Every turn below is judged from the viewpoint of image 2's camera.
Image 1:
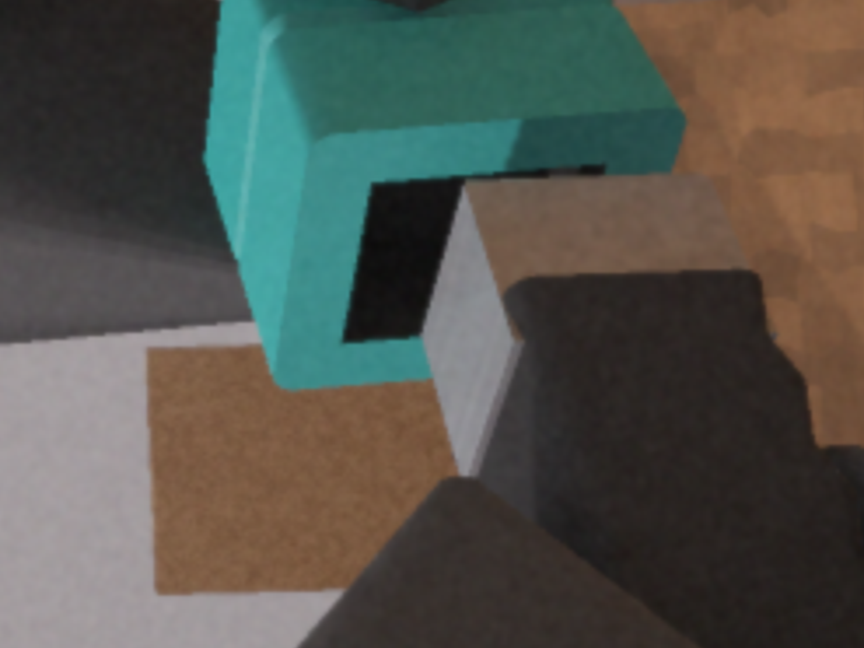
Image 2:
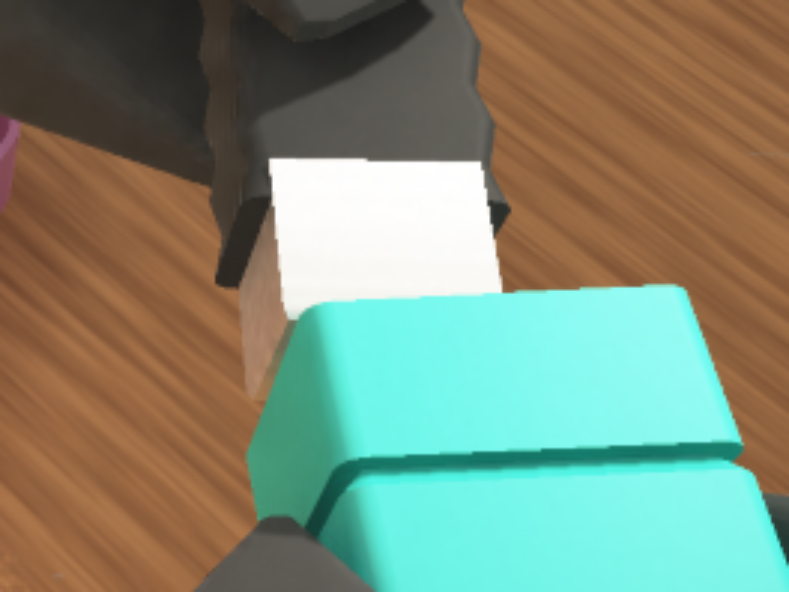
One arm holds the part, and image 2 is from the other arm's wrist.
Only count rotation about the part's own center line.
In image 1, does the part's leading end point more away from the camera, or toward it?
Away
